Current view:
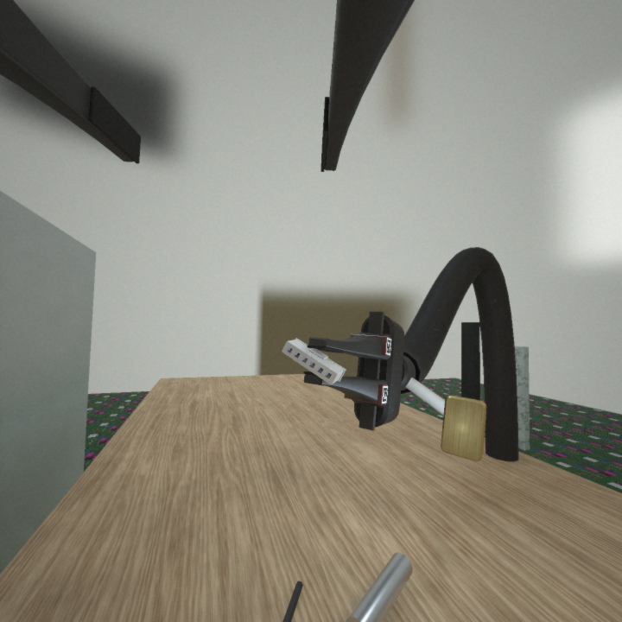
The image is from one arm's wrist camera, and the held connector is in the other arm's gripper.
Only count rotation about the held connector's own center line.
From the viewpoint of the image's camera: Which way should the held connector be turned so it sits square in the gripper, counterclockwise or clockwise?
Counterclockwise
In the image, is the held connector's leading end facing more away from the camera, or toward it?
Toward
